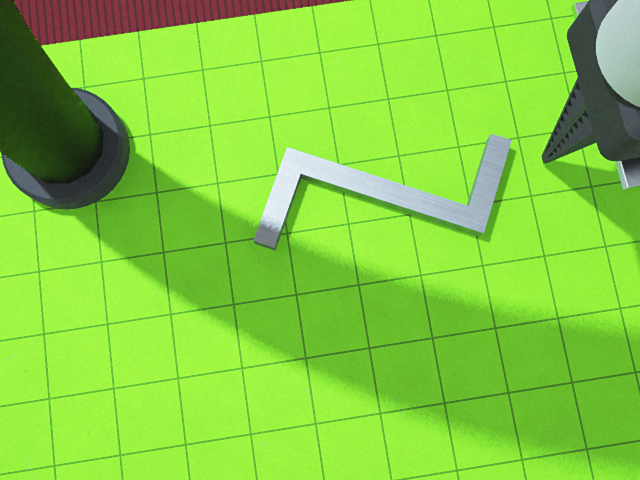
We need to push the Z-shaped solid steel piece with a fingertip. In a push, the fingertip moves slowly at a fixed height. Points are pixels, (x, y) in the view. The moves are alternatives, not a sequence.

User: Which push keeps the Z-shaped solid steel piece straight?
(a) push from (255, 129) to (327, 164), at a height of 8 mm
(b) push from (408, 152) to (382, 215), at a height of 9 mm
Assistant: (a)

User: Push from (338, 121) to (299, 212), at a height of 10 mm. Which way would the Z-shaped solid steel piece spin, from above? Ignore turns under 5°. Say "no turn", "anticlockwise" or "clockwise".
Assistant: anticlockwise

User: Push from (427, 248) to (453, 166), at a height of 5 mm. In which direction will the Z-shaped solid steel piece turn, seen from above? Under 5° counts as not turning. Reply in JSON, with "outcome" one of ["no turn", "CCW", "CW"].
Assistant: {"outcome": "CCW"}

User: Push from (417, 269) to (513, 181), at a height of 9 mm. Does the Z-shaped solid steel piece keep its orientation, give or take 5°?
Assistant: No

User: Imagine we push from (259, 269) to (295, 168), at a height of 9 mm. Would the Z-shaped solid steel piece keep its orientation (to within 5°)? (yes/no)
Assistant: no

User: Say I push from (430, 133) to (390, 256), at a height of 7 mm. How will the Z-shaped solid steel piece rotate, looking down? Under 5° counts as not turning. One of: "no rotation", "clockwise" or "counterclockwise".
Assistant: clockwise

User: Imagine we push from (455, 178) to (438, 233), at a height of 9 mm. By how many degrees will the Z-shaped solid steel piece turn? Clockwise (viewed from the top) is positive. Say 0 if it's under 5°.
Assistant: 14

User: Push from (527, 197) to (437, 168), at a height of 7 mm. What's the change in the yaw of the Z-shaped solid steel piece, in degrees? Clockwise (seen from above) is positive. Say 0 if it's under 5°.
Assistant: -10

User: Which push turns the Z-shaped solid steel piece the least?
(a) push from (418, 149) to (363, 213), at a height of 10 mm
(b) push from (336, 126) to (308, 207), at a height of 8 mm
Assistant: (a)
